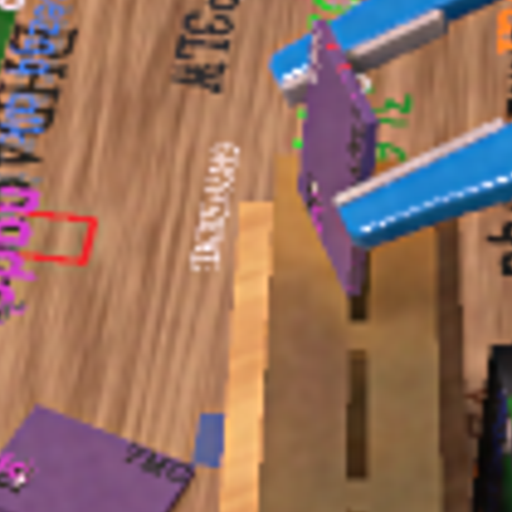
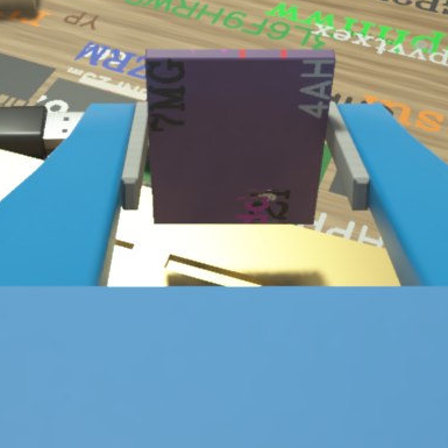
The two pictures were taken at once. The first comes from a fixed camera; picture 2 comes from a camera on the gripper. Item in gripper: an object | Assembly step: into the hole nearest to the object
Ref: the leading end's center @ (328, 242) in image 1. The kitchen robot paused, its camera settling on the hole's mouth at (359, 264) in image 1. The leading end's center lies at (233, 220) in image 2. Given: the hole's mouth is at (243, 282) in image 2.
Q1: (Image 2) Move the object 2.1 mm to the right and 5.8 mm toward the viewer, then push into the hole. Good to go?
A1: No. Twist the object 19 degrees clockwise, as seen from its top. Then make that move, and guide it straight in.
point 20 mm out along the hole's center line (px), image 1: (368, 160)
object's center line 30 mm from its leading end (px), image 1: (344, 80)
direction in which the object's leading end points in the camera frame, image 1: [-0.07, 0.85, 0.52]
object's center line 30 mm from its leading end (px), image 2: (239, 65)
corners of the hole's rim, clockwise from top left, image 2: (169, 253), (327, 296), (323, 312), (162, 267)
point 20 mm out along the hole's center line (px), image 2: (249, 189)
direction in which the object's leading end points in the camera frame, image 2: [0.00, 0.76, 0.65]
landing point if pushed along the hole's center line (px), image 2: (231, 250)
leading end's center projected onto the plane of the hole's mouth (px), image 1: (325, 278)
